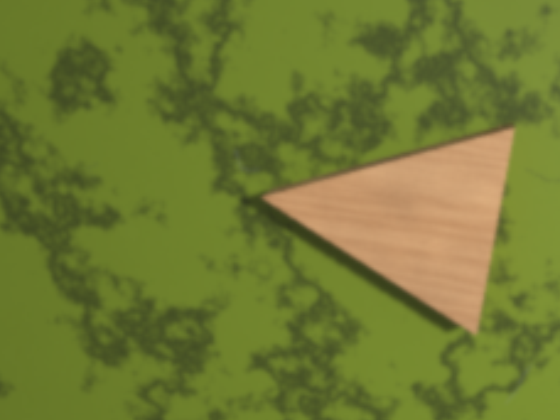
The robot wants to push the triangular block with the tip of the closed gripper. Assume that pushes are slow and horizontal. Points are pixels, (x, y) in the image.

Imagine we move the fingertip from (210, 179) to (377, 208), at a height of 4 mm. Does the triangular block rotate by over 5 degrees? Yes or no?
No
